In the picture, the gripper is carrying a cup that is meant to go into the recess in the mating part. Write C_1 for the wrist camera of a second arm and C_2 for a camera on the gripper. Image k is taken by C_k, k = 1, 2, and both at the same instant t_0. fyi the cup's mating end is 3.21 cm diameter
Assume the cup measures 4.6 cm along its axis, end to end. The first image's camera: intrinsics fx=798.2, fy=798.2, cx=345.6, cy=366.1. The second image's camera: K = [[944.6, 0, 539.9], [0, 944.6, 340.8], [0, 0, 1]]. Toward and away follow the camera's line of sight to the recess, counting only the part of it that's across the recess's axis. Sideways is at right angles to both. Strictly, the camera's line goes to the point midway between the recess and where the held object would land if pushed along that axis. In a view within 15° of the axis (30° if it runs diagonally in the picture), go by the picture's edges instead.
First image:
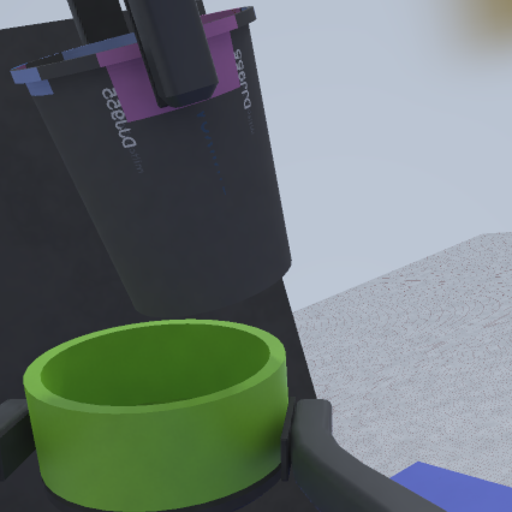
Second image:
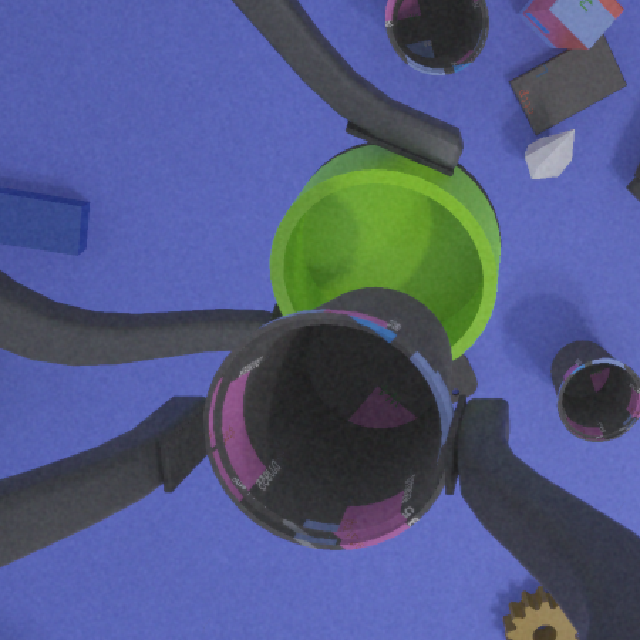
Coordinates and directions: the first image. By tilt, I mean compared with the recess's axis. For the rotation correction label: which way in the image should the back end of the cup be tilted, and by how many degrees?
Right, 12°
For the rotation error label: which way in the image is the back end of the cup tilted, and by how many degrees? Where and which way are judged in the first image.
Left, 12°
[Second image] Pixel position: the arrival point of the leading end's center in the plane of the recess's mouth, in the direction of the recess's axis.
[387, 330]
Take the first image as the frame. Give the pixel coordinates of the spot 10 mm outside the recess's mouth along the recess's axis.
[152, 311]
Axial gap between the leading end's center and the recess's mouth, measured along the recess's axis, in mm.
14.4 mm
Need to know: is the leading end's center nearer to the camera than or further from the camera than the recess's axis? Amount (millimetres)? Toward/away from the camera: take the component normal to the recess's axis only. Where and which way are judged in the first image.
2.9 mm further
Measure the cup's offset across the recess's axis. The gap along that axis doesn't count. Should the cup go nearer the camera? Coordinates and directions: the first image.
Yes
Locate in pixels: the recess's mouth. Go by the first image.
[158, 359]
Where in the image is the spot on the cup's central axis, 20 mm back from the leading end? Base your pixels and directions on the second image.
[359, 388]
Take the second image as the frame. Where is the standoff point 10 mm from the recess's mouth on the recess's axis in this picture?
[376, 298]
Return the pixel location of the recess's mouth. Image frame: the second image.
[383, 279]
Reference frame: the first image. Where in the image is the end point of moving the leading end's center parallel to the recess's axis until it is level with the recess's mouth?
[219, 348]
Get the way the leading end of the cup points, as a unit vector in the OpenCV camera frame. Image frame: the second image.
[0.01, -0.25, 0.97]
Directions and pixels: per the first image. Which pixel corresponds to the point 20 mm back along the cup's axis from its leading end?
[181, 182]
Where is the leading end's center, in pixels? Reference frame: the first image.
[213, 280]
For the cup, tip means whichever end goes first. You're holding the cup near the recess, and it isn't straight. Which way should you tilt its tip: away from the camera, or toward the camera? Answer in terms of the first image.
toward
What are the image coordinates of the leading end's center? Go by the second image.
[377, 360]
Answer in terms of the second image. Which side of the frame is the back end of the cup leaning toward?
Left
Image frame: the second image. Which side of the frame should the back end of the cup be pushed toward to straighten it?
Right
